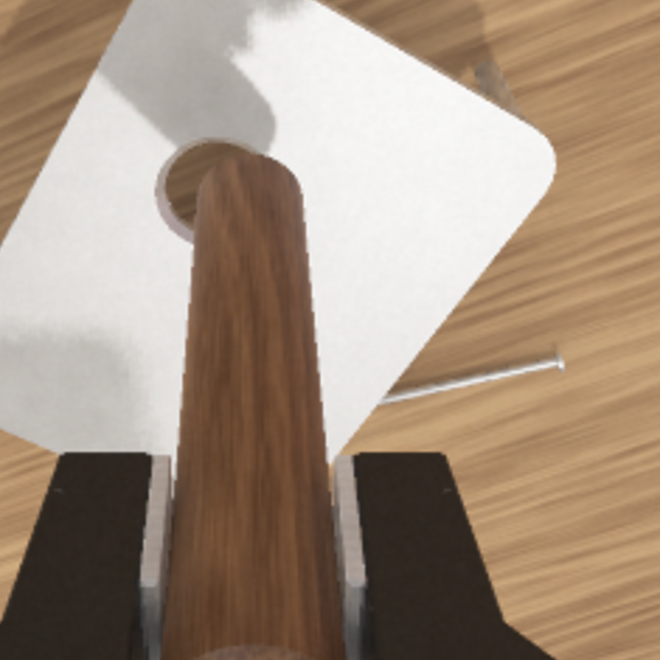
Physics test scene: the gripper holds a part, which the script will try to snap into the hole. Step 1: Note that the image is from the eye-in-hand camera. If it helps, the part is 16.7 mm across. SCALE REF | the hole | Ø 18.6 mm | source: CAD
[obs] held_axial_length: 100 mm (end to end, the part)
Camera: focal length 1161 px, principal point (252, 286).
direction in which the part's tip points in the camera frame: [-0.01, -0.52, 0.86]
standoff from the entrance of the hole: 16.7 mm

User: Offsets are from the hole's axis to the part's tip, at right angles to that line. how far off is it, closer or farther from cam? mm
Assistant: closer, 8.1 mm

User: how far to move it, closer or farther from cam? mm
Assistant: farther, 8.1 mm

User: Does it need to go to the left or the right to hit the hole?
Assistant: left
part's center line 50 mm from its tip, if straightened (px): (249, 382)
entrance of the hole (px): (217, 194)

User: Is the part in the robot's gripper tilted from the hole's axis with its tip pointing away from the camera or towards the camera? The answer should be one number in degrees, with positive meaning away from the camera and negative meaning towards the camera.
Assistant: 0
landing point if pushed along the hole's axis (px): (250, 153)
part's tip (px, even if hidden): (250, 197)
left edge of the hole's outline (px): (164, 192)
